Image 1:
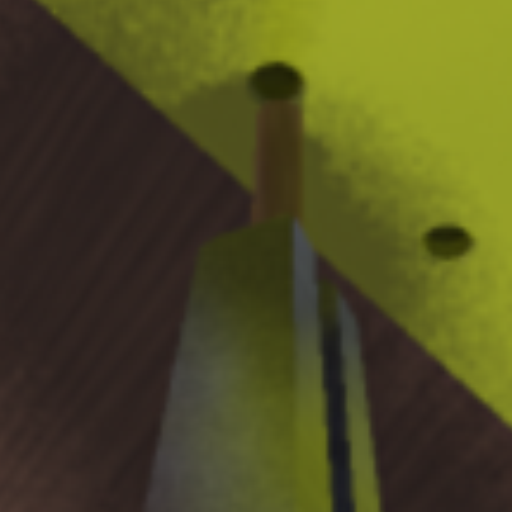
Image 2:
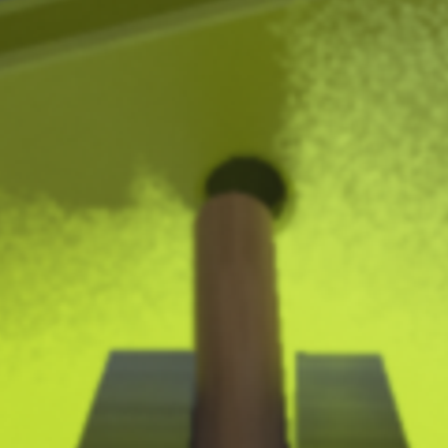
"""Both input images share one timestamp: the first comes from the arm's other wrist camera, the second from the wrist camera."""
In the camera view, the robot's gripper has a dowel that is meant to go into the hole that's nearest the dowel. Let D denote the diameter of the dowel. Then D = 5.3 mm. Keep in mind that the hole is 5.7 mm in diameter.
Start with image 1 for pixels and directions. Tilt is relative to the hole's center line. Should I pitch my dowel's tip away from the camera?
No.
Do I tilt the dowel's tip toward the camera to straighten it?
Yes.
